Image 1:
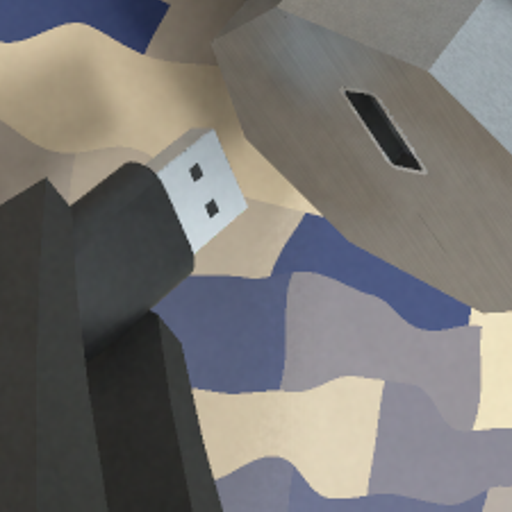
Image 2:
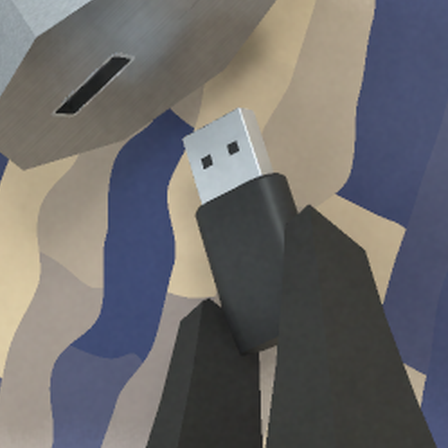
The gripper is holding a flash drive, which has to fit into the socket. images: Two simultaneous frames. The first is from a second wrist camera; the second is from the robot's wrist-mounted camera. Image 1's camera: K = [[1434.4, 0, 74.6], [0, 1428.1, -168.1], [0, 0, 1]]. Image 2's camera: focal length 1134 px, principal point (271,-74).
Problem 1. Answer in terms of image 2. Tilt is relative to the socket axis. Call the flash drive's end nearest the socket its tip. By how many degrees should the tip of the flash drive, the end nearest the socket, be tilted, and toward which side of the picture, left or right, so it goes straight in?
17° to the left

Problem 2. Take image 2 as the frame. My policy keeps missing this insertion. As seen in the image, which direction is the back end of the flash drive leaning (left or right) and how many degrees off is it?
Left, 17 degrees

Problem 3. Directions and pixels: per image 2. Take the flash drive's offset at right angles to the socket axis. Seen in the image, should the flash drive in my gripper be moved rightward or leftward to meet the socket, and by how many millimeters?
Leftward, 12 mm

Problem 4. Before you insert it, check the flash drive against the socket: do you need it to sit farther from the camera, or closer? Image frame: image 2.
Closer

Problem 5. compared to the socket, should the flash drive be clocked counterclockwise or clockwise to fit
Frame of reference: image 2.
clockwise

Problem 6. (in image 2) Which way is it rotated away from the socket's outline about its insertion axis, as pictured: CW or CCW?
CCW
